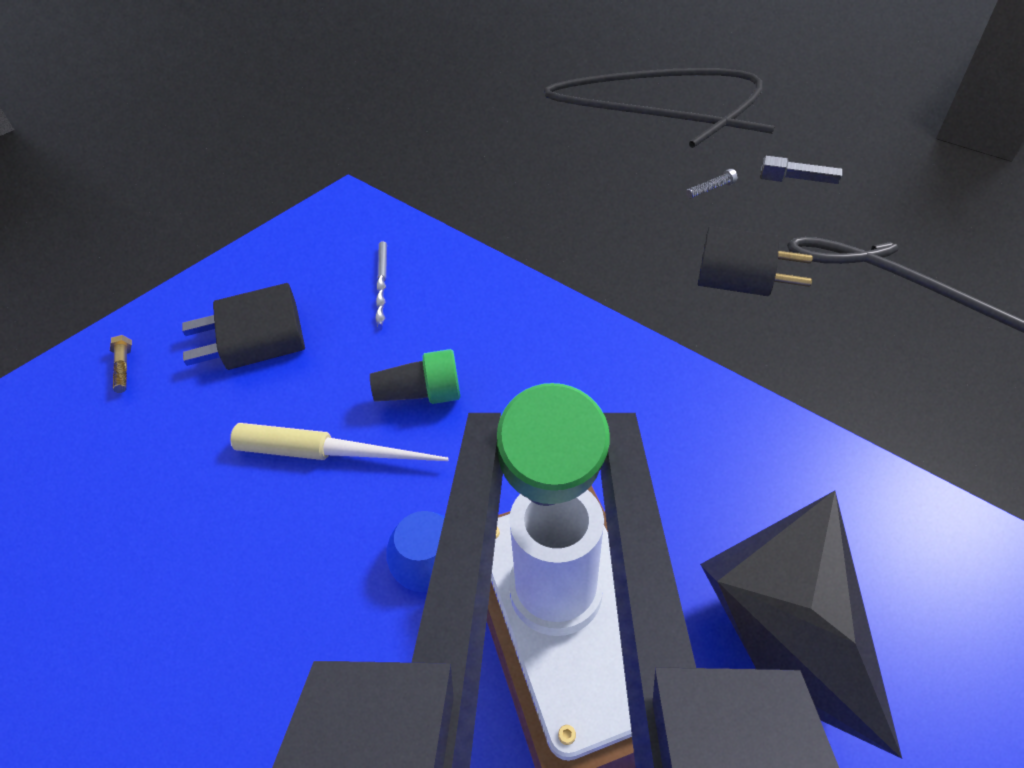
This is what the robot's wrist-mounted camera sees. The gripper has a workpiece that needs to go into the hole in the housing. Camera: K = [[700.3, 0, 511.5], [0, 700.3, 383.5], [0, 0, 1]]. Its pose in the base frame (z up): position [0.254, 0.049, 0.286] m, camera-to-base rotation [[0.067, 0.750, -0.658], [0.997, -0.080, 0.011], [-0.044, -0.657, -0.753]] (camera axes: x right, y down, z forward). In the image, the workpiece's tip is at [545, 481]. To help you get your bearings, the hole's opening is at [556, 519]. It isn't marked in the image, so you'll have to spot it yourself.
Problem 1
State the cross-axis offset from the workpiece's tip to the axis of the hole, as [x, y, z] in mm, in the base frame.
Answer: [2.5, 2.7, 0.0]
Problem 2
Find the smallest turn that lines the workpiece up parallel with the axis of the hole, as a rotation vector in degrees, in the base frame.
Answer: [1, -19, 0]
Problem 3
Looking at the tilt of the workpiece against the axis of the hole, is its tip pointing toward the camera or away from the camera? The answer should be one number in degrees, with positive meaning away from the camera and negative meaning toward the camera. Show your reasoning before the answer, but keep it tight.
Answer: Tip at [545, 481]
30 mm back along its center line: [551, 446]
If it were straight, that would be at [544, 408]
The difference has a component of 33.7 px toward the camera
At about 3.53 px/mm, that's 33.7 / 3.53 = 9.5 mm
Its tail end leans asin(9.5 / 30) = 18° that way, so its tip points away from the camera
Answer: 18
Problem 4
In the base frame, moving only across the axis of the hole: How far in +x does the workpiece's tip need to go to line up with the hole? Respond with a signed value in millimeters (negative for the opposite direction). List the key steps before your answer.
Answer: Move right ≈ 2.9 mm, along [0.10, 0.99, 0.00]
Move away from the camera ≈ -2.2 mm, along [-0.99, 0.10, 0.00]
x: 2.9 × 0.1 + -2.2 × -0.99 = 2.5 mm
Answer: 2.5
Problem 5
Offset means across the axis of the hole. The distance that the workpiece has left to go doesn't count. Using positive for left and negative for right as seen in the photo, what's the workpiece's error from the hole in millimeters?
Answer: +2.9 mm
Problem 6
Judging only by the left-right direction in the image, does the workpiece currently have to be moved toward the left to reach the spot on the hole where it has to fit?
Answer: No
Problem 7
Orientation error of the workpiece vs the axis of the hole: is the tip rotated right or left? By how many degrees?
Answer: 3 degrees left
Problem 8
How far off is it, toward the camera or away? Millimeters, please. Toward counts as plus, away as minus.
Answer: -2.2 mm
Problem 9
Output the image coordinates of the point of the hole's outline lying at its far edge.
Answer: [556, 491]
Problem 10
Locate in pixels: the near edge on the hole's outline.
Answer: [556, 548]
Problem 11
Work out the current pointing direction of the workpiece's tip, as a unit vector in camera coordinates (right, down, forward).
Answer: [0.00, 0.38, 0.92]
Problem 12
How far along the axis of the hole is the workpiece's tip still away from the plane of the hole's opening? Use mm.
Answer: 15.6 mm
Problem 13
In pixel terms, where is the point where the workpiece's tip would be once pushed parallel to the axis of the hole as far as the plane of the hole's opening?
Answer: [545, 512]
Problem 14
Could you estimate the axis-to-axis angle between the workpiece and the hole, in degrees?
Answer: 19
